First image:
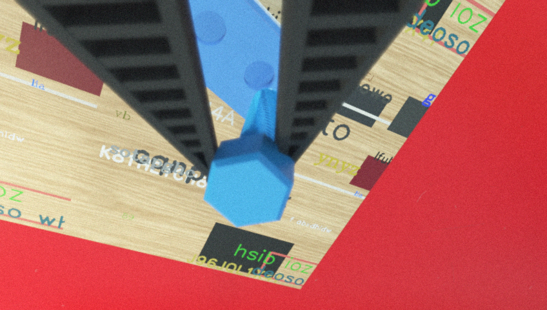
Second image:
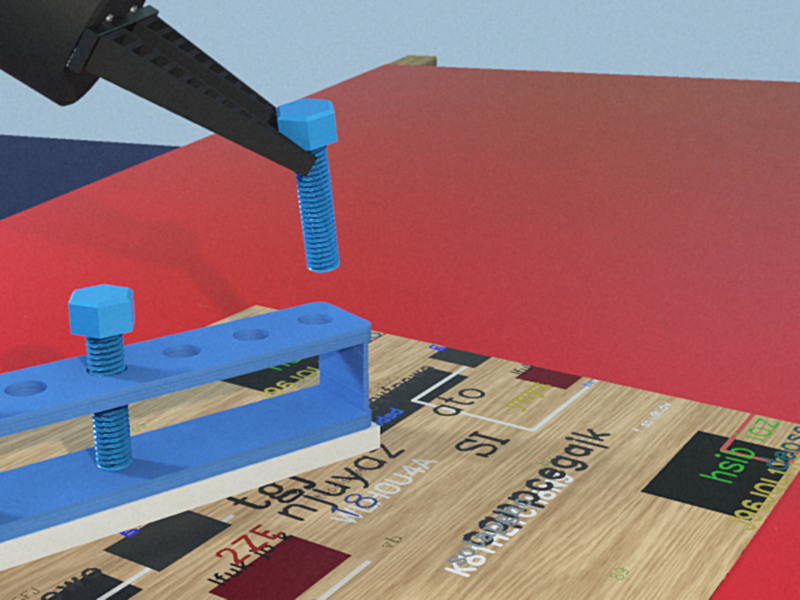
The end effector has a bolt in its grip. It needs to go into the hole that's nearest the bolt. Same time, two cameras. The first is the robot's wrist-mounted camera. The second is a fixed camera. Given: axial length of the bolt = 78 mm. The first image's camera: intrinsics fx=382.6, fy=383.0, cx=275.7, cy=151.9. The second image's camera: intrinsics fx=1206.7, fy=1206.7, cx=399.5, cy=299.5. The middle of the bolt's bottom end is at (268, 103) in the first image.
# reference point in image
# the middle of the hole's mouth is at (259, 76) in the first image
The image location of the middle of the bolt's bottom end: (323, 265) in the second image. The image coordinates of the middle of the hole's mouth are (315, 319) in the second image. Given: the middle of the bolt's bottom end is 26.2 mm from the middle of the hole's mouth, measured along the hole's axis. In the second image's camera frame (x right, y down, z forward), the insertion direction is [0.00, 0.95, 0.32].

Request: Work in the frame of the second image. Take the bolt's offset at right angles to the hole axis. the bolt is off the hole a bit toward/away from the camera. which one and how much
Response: away, 1.0 mm

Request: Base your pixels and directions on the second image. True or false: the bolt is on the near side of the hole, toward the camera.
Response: False

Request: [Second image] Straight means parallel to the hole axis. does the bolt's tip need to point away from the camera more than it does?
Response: no

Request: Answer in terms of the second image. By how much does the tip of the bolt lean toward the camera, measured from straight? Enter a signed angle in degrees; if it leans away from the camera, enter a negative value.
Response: -10°

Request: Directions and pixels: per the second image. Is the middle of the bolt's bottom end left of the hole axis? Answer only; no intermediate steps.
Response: No

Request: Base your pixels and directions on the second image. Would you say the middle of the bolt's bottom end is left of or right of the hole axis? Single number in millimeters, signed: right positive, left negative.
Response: 4.3

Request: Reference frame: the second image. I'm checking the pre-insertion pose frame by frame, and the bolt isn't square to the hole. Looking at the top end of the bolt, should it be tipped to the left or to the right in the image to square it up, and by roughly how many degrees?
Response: To the right, about 5°

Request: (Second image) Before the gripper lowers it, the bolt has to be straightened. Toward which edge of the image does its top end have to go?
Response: Right
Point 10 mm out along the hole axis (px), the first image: (261, 83)
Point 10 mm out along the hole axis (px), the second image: (315, 299)
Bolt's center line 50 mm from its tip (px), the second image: (311, 166)
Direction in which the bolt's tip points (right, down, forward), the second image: [0.08, 0.88, 0.48]
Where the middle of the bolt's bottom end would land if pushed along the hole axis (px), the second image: (324, 318)
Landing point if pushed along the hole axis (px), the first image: (263, 83)

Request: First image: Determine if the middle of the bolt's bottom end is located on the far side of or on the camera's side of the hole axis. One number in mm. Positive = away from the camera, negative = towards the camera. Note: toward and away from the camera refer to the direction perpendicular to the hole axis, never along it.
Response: 4.3

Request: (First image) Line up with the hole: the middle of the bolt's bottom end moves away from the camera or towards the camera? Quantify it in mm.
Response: Towards, 4.3 mm

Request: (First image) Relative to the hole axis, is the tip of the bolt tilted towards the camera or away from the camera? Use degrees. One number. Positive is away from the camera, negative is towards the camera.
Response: 6
